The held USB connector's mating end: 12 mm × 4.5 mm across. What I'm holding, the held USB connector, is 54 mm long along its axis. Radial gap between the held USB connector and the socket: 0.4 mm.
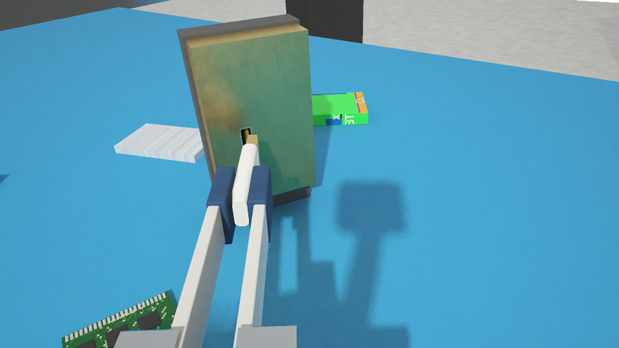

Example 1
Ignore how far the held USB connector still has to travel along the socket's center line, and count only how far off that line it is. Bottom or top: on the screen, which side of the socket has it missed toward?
top
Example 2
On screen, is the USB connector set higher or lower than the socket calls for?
higher
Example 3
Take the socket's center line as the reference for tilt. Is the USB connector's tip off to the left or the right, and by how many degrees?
The right, 21°
